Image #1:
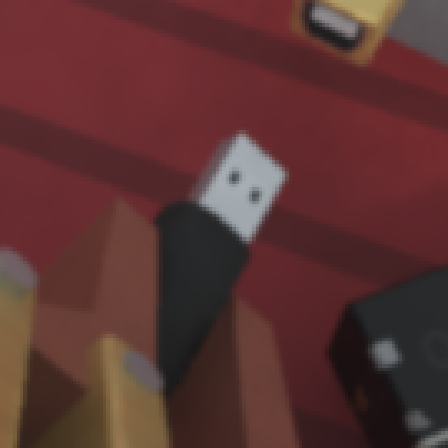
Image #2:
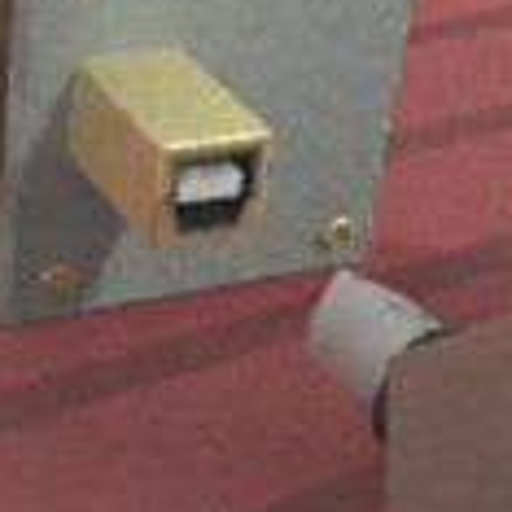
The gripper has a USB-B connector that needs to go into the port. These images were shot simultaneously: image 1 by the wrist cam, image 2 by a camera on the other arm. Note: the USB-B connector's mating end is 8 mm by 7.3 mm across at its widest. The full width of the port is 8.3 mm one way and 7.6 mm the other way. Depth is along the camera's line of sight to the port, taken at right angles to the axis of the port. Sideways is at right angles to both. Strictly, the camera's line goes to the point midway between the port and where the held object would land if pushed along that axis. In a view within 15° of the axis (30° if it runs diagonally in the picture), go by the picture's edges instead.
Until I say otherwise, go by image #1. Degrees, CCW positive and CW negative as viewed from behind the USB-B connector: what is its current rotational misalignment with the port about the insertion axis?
-29°

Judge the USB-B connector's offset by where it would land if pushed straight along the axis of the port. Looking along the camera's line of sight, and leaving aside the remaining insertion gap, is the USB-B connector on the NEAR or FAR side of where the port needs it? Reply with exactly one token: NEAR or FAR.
NEAR

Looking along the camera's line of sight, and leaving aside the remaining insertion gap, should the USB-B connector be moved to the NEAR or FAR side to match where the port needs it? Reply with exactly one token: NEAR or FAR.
FAR

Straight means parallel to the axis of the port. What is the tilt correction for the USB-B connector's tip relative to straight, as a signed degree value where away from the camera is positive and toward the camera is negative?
-5°

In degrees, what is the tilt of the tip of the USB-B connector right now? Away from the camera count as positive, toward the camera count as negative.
+5°
